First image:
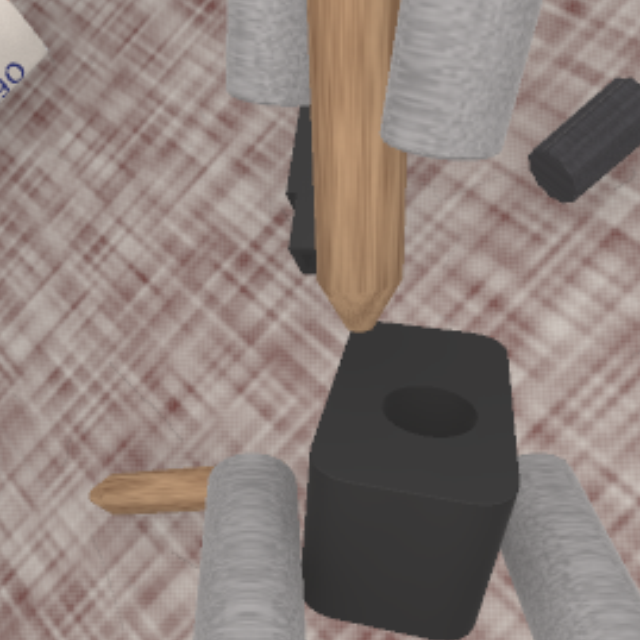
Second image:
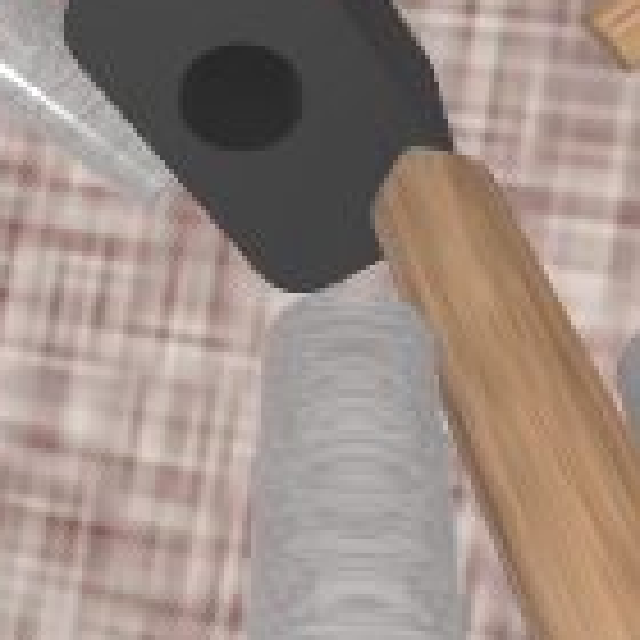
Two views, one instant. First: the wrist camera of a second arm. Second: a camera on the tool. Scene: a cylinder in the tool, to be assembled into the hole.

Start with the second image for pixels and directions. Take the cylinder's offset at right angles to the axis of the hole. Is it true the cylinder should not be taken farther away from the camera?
Yes

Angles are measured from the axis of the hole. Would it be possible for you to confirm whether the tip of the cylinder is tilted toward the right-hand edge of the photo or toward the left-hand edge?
It is tilted toward the left-hand edge.

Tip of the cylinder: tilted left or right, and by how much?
Left by 8°

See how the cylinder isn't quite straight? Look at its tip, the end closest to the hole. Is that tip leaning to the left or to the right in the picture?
Left

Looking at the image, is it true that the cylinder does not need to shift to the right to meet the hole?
Yes

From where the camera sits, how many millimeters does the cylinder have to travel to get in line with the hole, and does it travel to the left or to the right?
15.3 mm, to the left
